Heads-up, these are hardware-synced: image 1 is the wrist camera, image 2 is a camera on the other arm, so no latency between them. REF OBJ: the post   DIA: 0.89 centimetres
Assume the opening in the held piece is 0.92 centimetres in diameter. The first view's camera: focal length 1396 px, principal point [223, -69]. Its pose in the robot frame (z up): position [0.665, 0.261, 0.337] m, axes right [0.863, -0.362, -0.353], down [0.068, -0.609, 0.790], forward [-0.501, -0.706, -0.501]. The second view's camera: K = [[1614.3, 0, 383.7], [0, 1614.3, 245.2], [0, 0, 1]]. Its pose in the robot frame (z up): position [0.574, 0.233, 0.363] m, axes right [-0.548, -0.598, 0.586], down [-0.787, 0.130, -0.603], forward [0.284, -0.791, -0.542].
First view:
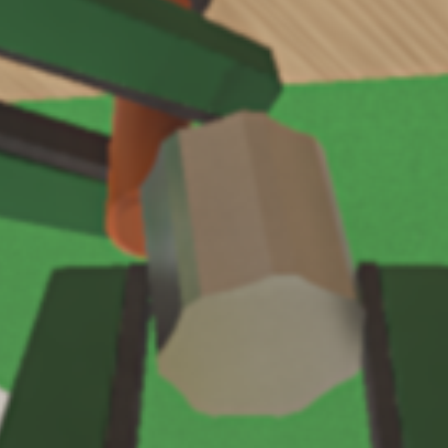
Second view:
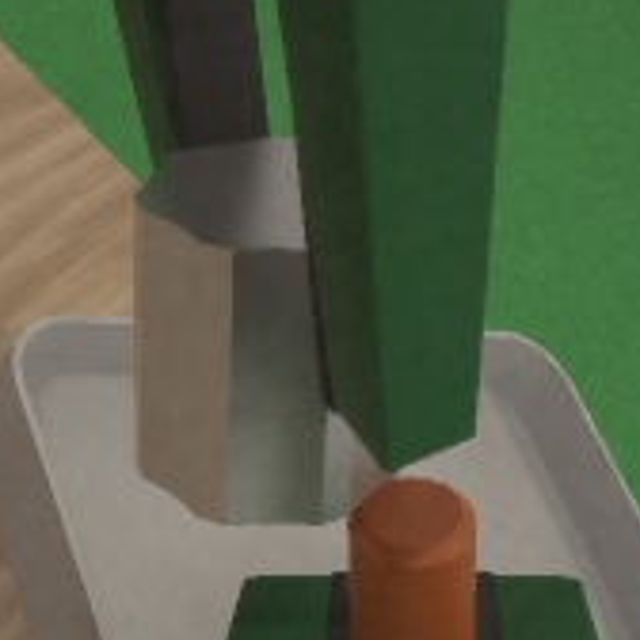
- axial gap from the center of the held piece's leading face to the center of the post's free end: 1.5 mm
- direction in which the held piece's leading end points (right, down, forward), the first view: [-0.12, -0.57, 0.81]
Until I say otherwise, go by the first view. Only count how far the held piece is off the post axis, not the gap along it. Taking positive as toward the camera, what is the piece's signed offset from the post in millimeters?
+6.8 mm
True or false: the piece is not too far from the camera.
True
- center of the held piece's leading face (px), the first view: [234, 181]
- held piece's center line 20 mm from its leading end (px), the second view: [278, 193]
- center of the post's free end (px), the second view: [412, 510]
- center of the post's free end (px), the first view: [150, 230]
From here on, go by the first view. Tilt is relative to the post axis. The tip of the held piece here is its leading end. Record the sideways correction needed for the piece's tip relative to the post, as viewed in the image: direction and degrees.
Right, 5°
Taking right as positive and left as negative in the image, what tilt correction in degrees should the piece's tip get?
5°
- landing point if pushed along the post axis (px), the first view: [233, 172]
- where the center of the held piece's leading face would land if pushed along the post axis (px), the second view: [269, 471]
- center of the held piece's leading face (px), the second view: [268, 454]
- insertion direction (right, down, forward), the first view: [-0.04, -0.46, 0.89]
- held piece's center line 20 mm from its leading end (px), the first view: [264, 349]
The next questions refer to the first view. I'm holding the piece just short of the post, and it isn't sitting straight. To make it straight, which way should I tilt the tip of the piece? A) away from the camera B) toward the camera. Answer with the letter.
A
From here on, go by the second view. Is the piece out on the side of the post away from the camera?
Yes
